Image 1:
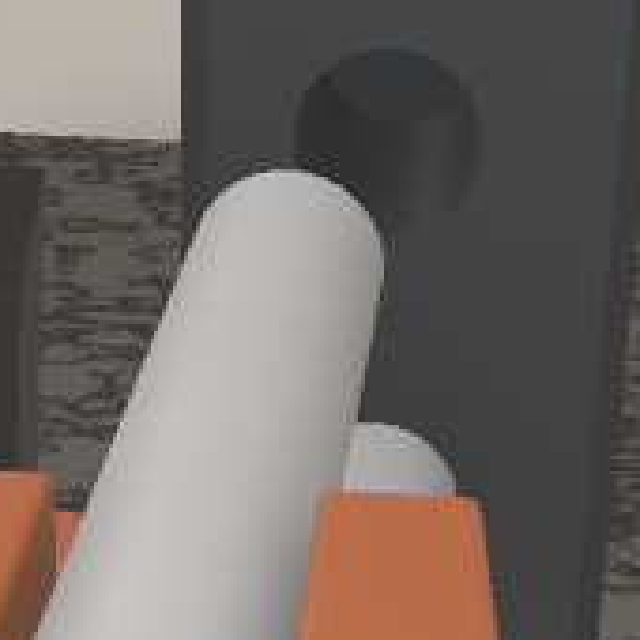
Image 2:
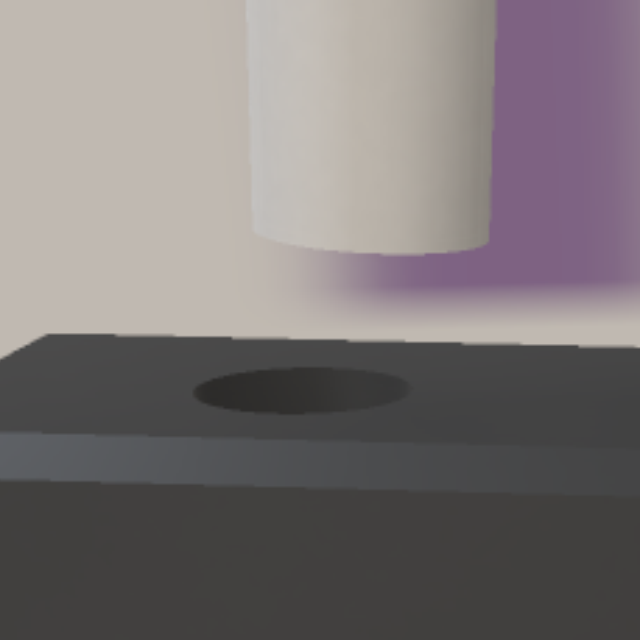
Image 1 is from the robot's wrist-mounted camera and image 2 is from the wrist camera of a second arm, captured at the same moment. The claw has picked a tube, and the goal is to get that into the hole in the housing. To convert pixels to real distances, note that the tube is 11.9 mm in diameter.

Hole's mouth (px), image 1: (387, 143)
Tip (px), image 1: (288, 263)
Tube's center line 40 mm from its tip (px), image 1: (196, 575)
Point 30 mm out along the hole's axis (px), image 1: (362, 298)
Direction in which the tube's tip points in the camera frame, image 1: [0.10, -0.50, 0.86]
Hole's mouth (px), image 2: (303, 389)
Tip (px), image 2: (372, 232)
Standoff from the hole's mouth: 9.2 mm
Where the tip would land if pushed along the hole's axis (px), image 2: (380, 413)
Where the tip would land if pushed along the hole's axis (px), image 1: (299, 218)

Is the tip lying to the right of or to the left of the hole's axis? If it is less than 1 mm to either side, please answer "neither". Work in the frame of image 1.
Left

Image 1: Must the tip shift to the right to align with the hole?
Yes

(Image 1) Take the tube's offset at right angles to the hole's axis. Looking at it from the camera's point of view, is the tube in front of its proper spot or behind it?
behind

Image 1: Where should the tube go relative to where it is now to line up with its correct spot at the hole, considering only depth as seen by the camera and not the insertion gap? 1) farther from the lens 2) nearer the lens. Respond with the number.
2

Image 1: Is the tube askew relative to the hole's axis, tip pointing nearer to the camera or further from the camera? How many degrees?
Nearer, 3°

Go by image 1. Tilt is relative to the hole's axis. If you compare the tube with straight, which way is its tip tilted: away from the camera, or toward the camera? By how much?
Toward the camera, 3 degrees

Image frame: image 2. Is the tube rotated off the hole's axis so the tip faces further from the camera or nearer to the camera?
Further

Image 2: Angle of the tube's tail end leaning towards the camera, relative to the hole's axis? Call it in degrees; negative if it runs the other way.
2
